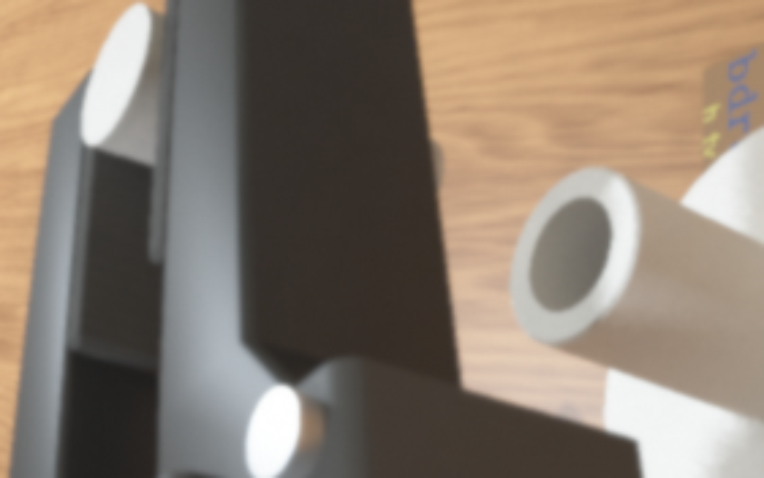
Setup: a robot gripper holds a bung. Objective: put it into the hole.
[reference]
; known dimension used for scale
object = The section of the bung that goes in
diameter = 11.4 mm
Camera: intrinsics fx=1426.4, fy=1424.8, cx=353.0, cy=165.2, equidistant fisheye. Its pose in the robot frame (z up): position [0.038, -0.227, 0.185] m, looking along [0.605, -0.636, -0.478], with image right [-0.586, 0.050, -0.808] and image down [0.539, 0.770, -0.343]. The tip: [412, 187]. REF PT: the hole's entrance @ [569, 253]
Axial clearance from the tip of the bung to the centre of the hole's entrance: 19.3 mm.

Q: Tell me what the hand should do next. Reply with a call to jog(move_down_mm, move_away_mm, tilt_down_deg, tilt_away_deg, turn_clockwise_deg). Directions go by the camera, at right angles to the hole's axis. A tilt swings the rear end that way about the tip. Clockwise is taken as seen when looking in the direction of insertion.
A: jog(0.0, -0.1, -2, -1, 0)
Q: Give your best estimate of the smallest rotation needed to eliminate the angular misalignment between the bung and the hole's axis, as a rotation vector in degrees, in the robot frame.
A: [0, -2, 0]
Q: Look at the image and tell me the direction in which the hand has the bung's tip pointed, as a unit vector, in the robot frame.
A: [-0.04, -0.01, -1.00]
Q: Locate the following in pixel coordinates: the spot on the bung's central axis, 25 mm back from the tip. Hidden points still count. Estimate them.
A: [163, 92]
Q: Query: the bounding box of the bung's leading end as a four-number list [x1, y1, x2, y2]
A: [382, 136, 444, 238]
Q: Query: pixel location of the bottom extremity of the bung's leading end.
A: [393, 236]
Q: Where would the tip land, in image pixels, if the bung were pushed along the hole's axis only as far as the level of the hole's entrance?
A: [569, 253]
